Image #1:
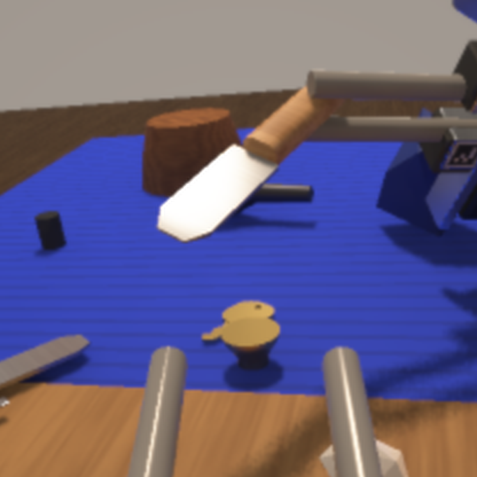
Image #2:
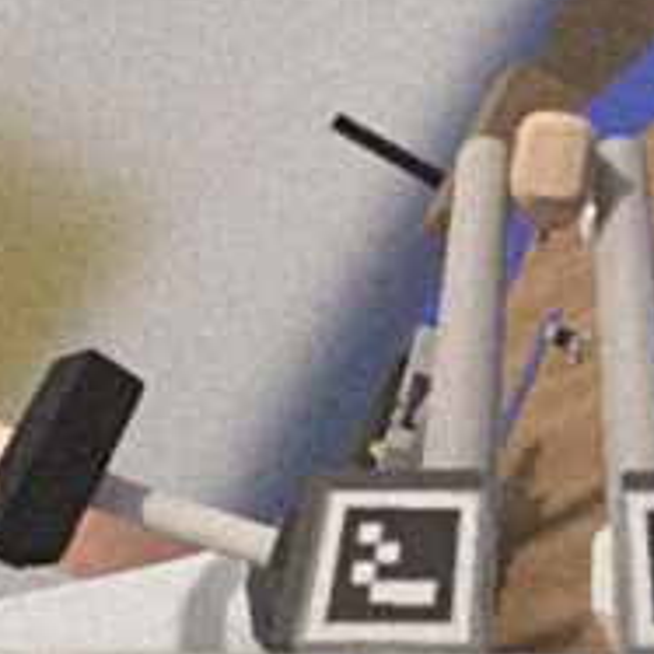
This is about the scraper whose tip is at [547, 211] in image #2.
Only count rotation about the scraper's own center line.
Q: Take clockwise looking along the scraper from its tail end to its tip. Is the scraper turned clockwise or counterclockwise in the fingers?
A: clockwise

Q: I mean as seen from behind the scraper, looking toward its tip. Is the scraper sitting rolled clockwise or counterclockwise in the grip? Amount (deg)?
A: clockwise, 8 degrees
